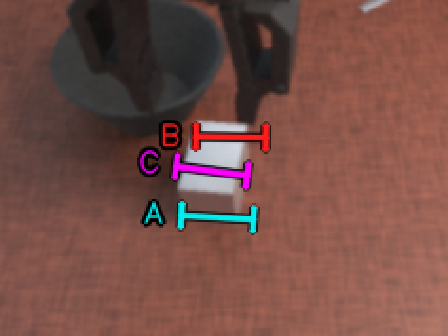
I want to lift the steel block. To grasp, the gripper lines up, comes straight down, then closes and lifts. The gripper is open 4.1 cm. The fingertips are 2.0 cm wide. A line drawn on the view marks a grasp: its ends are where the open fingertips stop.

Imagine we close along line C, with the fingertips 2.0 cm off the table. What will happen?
It's held firmly, and lifts cleanly.
